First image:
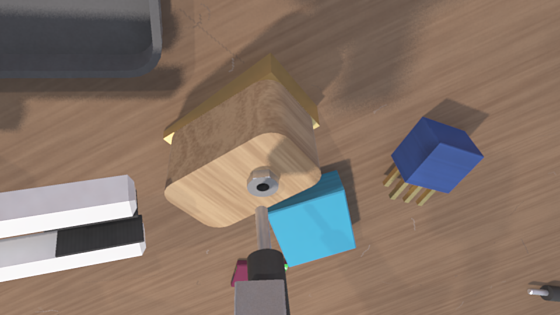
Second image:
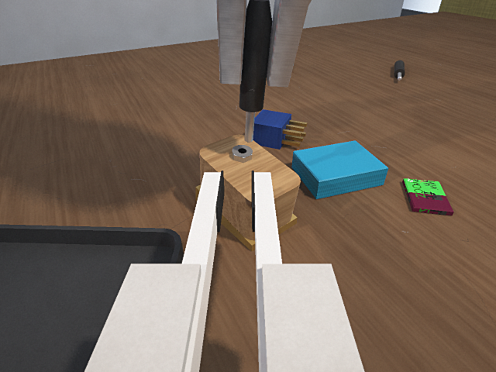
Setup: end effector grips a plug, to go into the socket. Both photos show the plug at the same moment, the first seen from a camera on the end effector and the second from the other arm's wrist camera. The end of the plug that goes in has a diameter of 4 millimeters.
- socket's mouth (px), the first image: (262, 187)
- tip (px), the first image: (261, 208)
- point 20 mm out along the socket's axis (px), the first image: (265, 240)
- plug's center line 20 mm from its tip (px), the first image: (265, 264)
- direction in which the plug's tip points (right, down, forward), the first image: [-0.10, -0.73, 0.68]
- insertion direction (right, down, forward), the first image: [-0.07, -0.74, 0.67]
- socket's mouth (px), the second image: (242, 150)
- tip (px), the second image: (248, 141)
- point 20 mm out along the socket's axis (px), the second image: (245, 114)
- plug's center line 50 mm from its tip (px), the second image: (257, 28)
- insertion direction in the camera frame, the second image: [-0.08, 0.73, 0.67]
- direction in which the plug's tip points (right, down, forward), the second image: [-0.06, 0.75, 0.65]
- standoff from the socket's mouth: 7 mm
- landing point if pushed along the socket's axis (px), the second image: (247, 152)
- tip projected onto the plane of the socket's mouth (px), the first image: (260, 192)
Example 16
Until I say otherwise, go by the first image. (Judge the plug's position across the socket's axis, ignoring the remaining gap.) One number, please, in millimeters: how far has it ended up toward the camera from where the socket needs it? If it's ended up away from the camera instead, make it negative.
-2 mm
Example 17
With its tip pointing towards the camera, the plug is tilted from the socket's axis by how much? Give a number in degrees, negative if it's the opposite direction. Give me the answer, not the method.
-1
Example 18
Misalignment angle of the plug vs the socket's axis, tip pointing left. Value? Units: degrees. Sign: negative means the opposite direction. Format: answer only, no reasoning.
2
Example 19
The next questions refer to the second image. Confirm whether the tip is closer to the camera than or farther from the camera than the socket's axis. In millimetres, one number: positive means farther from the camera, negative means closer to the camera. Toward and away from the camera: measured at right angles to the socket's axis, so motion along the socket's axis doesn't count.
-1
